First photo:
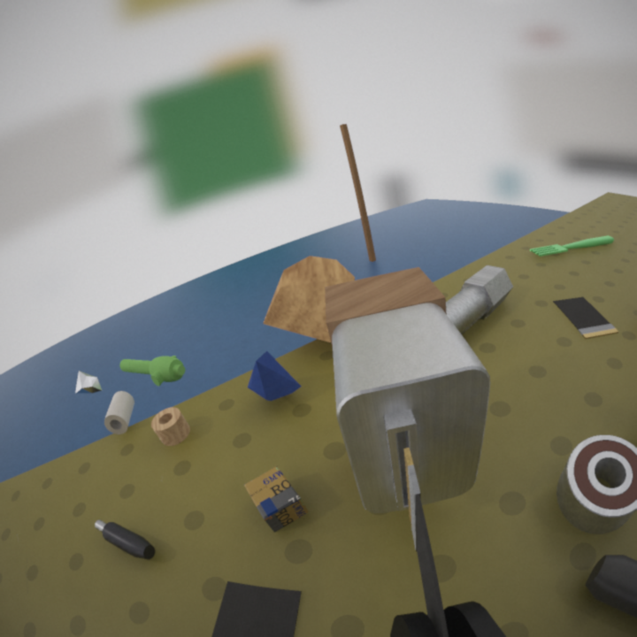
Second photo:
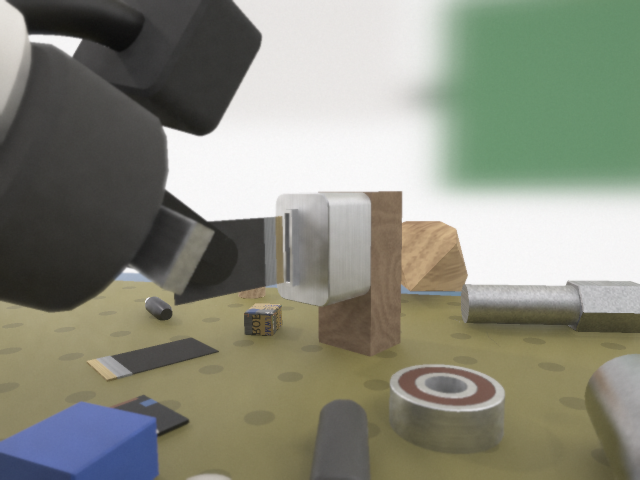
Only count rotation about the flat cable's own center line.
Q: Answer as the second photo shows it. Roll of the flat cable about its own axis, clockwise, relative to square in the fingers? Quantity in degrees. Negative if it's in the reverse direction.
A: -14
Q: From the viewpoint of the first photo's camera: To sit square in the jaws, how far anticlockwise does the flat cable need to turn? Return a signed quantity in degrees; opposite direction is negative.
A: -14
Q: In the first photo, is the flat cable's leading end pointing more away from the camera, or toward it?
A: Away
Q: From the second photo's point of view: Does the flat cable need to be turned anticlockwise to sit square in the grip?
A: No
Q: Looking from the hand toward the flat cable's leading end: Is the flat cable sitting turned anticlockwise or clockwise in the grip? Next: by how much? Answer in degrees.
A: Anticlockwise, 14°
